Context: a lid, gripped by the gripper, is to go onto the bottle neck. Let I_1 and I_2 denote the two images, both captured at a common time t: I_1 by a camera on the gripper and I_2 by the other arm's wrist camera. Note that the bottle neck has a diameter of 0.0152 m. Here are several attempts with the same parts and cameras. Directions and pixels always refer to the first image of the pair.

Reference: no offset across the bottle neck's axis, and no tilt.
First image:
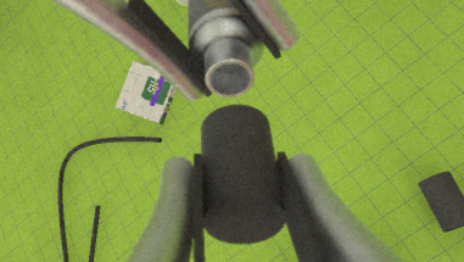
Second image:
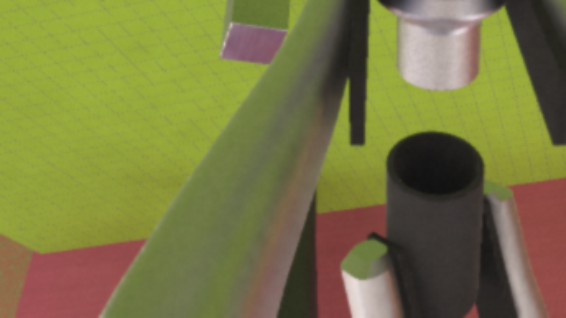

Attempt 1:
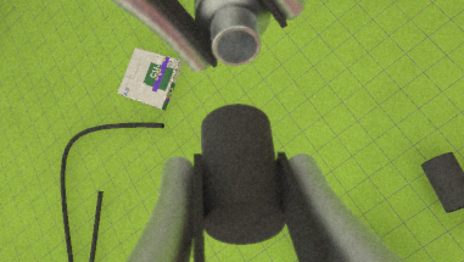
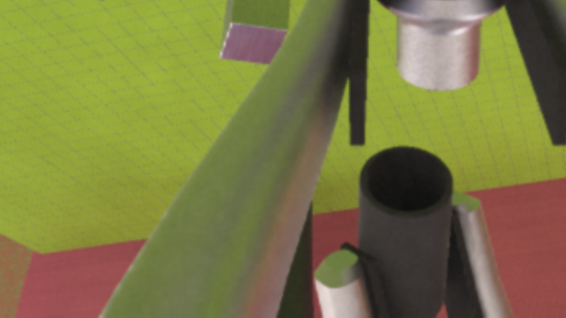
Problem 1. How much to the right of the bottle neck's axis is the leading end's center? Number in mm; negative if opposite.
-3
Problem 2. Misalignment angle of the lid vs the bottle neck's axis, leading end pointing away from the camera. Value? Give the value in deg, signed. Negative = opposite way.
-3
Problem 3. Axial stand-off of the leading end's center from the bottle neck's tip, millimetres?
28 mm
